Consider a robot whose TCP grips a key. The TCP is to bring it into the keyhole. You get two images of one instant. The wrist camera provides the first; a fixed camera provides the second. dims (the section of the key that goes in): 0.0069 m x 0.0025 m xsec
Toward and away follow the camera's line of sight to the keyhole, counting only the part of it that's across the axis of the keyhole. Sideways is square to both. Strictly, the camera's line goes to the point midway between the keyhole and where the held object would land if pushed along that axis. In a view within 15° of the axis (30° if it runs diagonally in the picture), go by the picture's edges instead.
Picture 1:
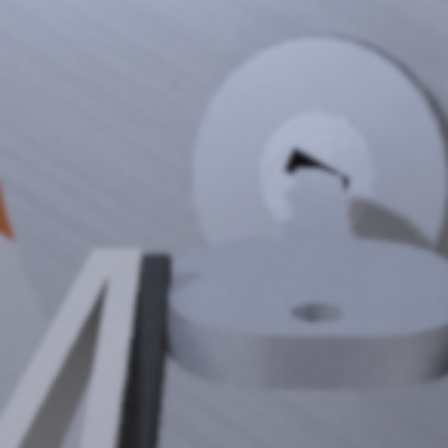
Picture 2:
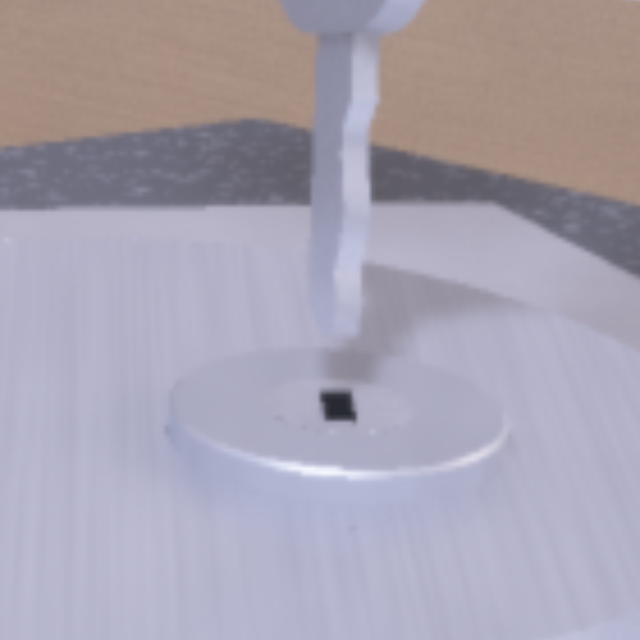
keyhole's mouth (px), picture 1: x=316, y=174
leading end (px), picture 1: x=307, y=181
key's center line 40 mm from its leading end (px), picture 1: x=317, y=318
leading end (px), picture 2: x=338, y=335
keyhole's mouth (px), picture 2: x=338, y=406
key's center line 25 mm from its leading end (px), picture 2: x=349, y=45
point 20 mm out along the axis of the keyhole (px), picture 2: x=353, y=185
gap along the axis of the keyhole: 6.3 mm
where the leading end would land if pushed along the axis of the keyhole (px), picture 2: x=333, y=403
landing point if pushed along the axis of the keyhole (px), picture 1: x=322, y=174

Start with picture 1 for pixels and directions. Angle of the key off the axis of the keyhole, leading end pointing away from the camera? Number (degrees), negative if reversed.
+11.5

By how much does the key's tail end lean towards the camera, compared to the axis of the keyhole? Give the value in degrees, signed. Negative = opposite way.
+11.5

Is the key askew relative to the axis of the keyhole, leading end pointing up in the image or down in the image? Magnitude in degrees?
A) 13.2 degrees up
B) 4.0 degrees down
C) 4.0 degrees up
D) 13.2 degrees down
A

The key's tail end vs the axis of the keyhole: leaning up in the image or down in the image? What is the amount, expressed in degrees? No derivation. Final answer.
down, 13.2 degrees

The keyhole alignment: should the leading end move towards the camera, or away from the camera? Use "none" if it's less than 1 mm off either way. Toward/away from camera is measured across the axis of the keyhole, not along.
none

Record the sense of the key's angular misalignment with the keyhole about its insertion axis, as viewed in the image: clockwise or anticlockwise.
anticlockwise
